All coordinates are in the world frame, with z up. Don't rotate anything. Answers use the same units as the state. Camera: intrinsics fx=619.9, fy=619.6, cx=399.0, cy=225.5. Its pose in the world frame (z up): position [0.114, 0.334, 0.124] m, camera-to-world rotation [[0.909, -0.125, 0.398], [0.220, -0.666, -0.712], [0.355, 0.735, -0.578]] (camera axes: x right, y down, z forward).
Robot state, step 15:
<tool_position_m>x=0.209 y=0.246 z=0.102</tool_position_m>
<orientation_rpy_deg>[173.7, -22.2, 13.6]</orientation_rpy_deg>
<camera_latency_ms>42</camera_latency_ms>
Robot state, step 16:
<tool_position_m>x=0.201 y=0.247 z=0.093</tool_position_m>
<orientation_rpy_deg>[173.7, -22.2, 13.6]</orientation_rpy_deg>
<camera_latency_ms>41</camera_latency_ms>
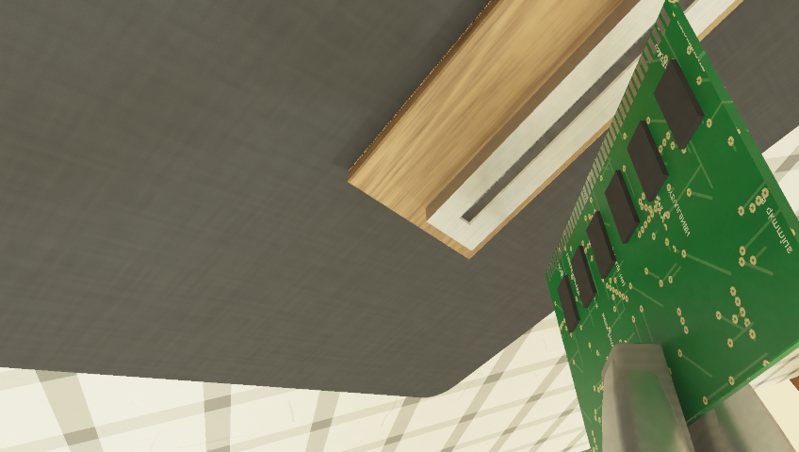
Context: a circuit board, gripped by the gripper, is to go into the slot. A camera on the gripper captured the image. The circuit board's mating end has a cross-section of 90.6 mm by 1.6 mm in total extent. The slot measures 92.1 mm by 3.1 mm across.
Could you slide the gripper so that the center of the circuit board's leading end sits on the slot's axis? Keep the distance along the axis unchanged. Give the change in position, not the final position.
x=0.003 y=0.006 z=0.000
